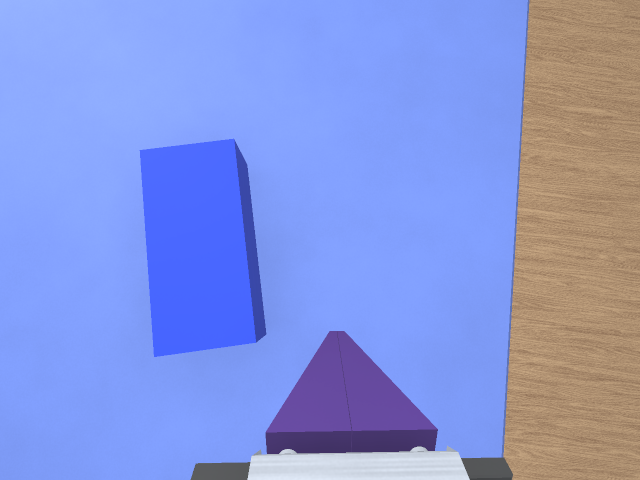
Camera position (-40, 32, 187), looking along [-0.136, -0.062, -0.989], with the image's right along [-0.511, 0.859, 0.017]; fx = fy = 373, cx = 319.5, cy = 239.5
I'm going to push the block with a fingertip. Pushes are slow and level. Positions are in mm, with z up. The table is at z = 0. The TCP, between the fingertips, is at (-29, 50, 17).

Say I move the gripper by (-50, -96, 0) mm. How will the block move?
It slides, and turns counterclockwise by about 15° (seen from above).
